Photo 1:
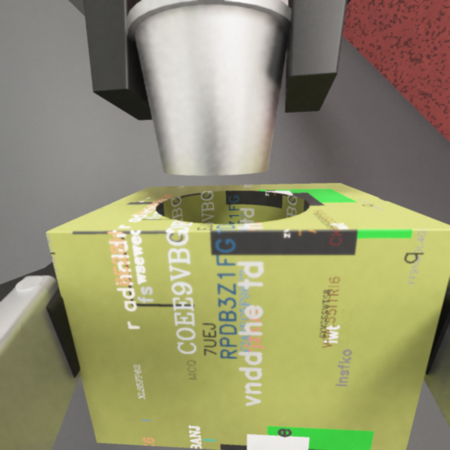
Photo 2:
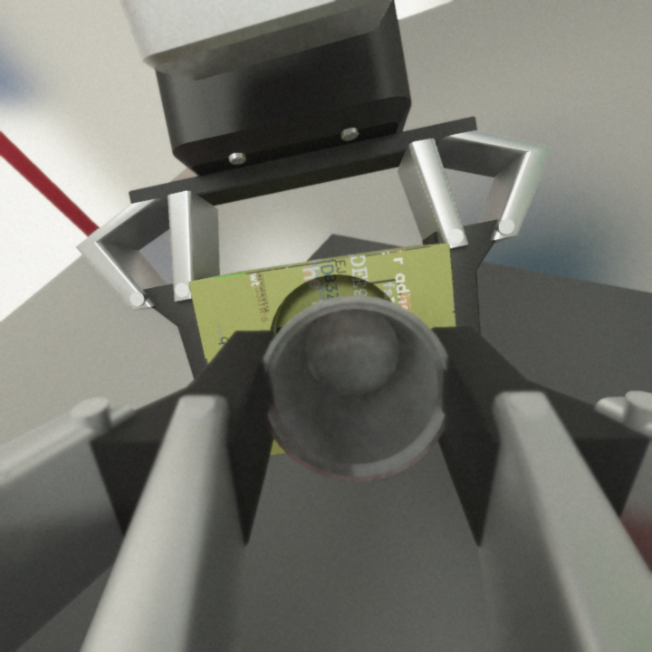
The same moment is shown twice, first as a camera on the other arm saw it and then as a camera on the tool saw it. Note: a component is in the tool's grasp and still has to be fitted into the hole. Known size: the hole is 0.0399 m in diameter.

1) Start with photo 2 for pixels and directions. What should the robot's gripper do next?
It's lined up and straight, so push it straight in.
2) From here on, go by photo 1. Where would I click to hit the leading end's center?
[216, 170]
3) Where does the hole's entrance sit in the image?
[231, 202]
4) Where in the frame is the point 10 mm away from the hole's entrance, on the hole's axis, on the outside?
[231, 164]
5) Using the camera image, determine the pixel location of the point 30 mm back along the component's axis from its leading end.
[212, 35]
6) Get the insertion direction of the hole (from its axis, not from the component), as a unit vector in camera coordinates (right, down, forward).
[0.03, 0.96, 0.29]
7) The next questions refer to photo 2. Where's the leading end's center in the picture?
[351, 350]
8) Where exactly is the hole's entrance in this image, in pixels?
[337, 343]
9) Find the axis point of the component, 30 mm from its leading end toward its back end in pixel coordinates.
[354, 392]
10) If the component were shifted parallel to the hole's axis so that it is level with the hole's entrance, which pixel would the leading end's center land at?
[350, 342]
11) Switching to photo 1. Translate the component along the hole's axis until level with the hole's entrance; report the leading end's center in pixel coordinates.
[217, 202]
